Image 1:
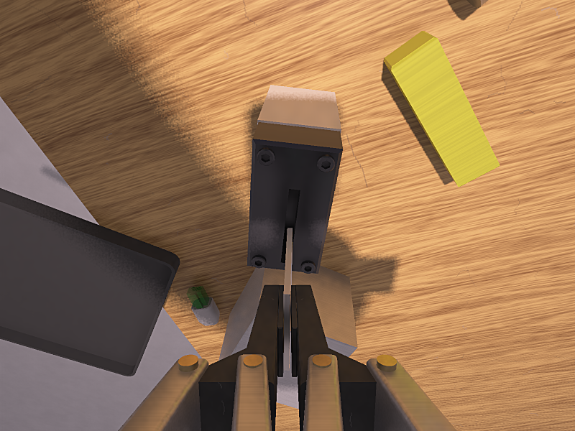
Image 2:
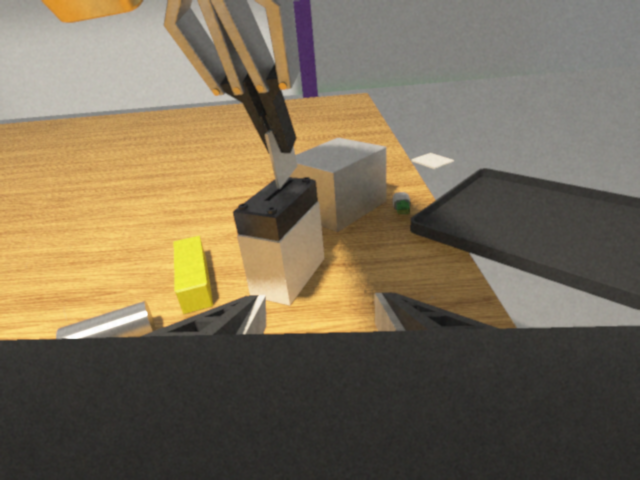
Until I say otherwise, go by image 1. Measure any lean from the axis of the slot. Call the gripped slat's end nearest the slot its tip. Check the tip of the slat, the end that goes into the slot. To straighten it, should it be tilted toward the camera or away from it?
Toward the camera

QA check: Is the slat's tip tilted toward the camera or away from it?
The tip is tilted 5° away from the camera.

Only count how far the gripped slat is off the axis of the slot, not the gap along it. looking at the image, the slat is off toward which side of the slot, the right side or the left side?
the right side

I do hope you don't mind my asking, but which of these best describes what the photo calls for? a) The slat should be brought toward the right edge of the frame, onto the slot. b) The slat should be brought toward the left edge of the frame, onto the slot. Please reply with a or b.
b

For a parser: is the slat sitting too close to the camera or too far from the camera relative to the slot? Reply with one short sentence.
It is too far from the camera.

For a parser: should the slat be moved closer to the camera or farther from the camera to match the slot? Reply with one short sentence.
It should be moved closer to the camera.

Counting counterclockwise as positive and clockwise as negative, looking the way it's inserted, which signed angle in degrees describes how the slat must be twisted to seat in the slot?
-5°

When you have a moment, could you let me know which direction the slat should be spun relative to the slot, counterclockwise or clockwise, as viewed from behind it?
Clockwise

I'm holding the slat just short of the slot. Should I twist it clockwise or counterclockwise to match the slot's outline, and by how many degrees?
Clockwise, 5 degrees.
